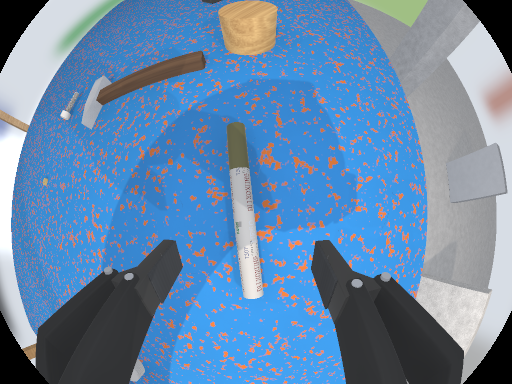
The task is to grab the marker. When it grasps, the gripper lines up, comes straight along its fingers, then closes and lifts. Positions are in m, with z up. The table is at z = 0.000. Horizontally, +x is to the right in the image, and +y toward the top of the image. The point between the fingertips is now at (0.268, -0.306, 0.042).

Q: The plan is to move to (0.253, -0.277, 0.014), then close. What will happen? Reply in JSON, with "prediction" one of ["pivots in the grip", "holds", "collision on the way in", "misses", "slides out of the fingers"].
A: {"prediction": "holds"}

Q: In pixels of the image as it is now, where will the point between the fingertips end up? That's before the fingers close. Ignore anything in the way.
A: (227, 210)
